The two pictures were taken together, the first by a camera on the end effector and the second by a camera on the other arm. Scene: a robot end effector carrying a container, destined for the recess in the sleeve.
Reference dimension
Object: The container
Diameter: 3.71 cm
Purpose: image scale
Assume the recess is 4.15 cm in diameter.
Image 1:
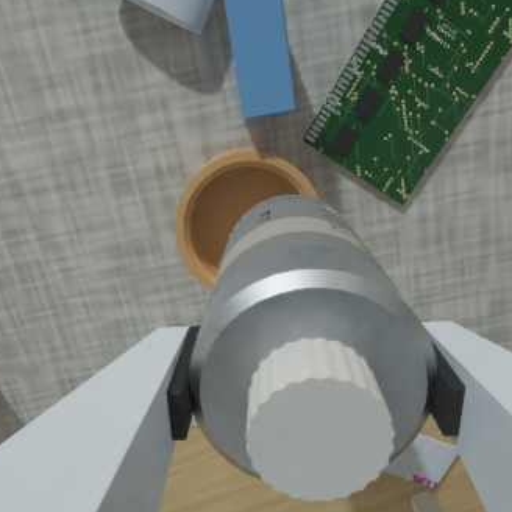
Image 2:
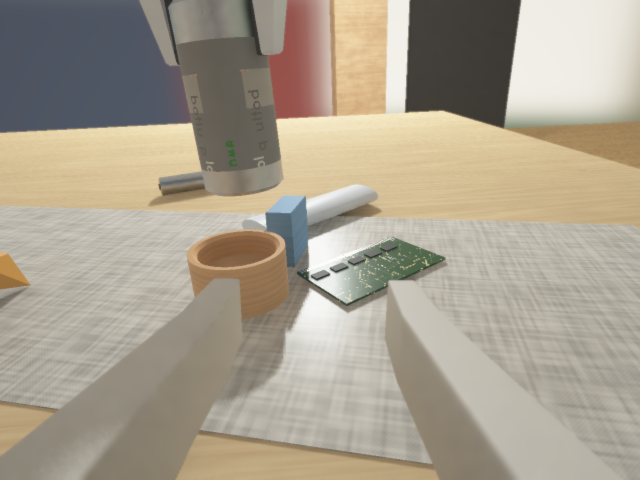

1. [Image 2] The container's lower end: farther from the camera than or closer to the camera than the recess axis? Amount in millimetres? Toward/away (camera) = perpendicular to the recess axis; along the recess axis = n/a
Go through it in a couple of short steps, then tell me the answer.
Leading end at (245, 186), recess at (236, 247)
Gap along the axis ≈ 34.4 mm
Pushed straight in, it lands at (253, 251)
Its miss has a component of 6.0 px closer to the camera
Scale that way ≈ 0.78 px/mm
Offset = 6.0 / 0.78 = 7.7 mm
Final answer: closer, 7.7 mm

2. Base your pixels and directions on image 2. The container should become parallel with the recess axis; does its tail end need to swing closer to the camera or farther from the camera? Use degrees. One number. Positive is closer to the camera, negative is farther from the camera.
1

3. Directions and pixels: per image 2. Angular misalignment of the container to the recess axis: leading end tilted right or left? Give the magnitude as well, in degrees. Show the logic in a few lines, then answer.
Leading end at (245, 186)
50 mm back along its center line: (226, 73)
If it were straight, that would be at (232, 73)
The difference has a component of 5.1 px left
At about 2.36 px/mm, that's 5.1 / 2.36 = 2.2 mm
Its tail end leans asin(2.2 / 50) = 3° that way, so its leading end points right
Final answer: right, 3°
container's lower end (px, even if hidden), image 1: (291, 260)
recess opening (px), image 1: (249, 230)
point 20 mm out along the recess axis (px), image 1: (250, 243)
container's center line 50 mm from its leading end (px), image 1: (301, 325)
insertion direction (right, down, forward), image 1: [-0.02, -0.39, 0.92]
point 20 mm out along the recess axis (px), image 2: (231, 211)
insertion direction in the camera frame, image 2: [0.04, 0.92, 0.40]
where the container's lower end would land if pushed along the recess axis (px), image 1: (282, 235)
